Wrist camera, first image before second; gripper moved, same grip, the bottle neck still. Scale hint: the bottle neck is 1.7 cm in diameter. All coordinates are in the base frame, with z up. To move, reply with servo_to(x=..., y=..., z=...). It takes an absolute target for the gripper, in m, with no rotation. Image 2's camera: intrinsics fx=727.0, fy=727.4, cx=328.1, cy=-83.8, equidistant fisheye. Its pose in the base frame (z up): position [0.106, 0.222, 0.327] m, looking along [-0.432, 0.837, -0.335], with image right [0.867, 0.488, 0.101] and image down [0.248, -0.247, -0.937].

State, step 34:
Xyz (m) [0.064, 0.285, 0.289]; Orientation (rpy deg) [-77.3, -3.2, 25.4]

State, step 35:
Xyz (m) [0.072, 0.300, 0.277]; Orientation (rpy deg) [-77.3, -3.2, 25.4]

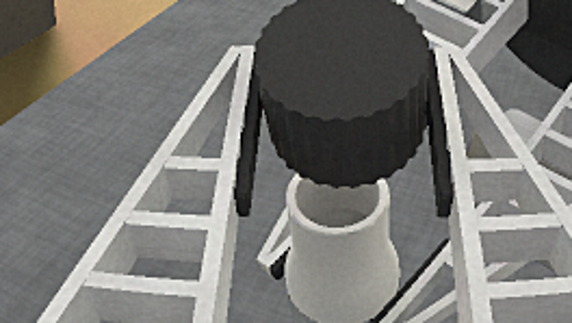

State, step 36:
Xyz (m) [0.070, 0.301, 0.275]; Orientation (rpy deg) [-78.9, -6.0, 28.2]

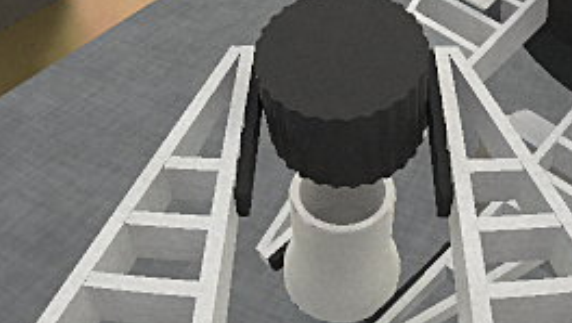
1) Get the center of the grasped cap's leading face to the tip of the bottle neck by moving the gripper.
servo_to(x=0.068, y=0.308, z=0.256)

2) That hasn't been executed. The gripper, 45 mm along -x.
servo_to(x=0.025, y=0.301, z=0.275)
